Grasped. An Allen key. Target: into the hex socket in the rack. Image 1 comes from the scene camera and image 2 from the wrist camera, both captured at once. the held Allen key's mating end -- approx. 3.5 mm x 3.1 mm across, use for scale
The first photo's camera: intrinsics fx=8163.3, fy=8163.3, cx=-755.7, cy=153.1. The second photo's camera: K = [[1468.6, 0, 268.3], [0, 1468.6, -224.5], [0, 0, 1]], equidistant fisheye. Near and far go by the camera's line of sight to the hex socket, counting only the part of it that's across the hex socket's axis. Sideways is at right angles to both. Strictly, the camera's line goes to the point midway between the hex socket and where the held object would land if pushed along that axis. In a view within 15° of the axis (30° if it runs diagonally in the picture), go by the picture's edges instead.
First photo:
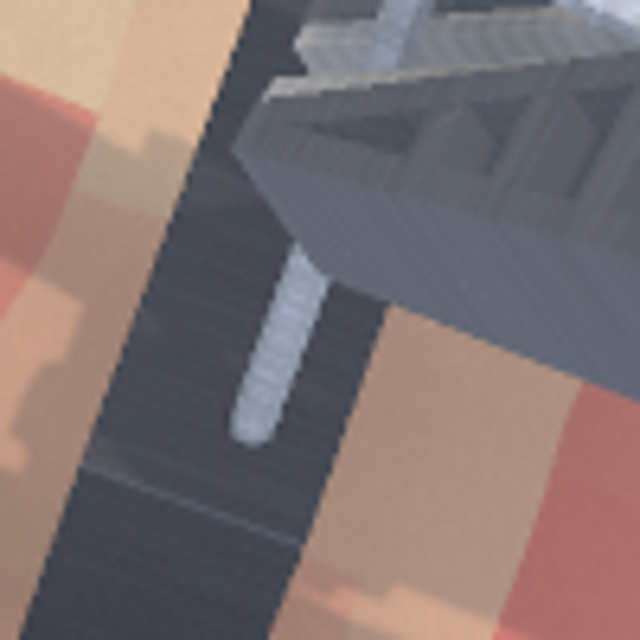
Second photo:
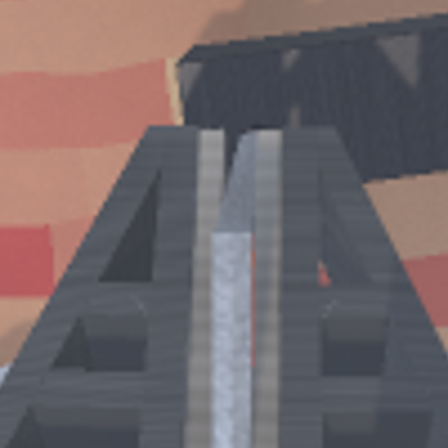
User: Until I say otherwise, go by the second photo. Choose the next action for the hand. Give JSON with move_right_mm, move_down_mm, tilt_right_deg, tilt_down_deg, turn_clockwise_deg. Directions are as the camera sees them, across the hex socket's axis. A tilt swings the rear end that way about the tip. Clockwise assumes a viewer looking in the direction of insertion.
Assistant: {"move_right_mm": 0.8, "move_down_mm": -0.4, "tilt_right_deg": 0, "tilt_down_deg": 0, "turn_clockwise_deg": -8}
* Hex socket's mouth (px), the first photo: [249, 420]
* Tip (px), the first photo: [249, 429]
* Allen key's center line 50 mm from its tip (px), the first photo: [375, 89]
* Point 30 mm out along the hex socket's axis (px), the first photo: [325, 223]
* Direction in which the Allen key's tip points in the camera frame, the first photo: [-0.08, 0.53, 0.84]
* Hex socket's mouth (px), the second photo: [258, 140]
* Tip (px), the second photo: [252, 143]
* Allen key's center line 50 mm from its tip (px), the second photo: [240, 206]
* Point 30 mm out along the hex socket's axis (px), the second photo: [253, 174]
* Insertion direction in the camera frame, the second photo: [0.01, 0.12, 0.99]
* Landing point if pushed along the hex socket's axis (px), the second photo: [252, 143]
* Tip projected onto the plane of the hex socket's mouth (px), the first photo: [249, 430]
